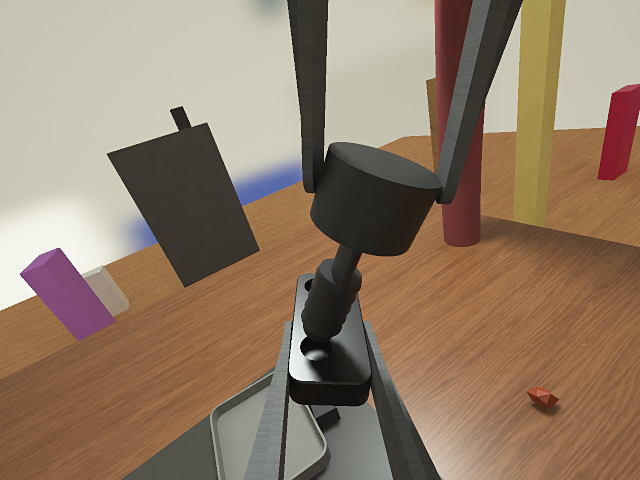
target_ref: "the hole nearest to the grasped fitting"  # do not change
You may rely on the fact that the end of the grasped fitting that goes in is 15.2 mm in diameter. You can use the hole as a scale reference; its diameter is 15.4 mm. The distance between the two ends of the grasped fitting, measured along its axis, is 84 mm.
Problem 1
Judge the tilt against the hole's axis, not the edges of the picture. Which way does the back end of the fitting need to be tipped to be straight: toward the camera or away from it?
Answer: The back end needs to be tipped away from the camera.
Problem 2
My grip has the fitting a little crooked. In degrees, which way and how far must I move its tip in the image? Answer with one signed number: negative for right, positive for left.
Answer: -15°
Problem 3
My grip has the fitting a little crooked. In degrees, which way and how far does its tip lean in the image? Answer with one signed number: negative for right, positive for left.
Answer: 15°
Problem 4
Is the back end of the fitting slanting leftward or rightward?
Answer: It slants rightward.
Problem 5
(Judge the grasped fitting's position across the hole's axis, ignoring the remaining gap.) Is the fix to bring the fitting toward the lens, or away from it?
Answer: Toward the lens, 4.4 mm.
